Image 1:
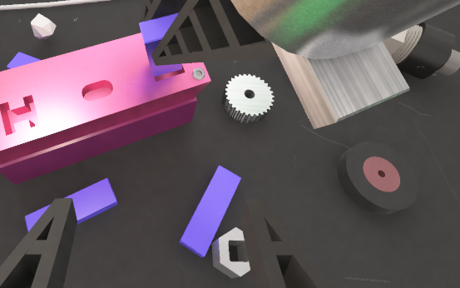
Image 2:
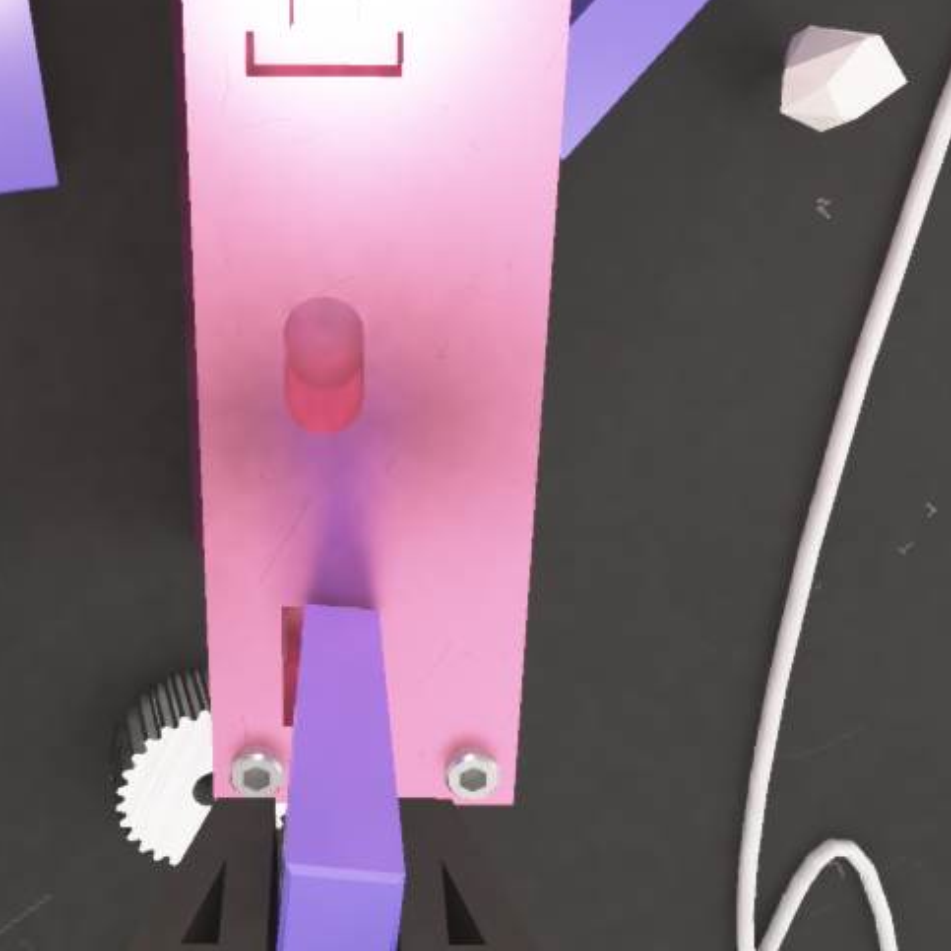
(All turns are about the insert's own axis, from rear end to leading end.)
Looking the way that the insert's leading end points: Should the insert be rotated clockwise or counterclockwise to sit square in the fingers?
counterclockwise

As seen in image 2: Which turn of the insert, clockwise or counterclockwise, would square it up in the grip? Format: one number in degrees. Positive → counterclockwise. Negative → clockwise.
5.5

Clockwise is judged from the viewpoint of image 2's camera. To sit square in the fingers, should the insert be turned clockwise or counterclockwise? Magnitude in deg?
counterclockwise, 5.5 deg

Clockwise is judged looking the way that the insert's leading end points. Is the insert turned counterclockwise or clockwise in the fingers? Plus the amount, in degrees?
clockwise, 5.5 deg
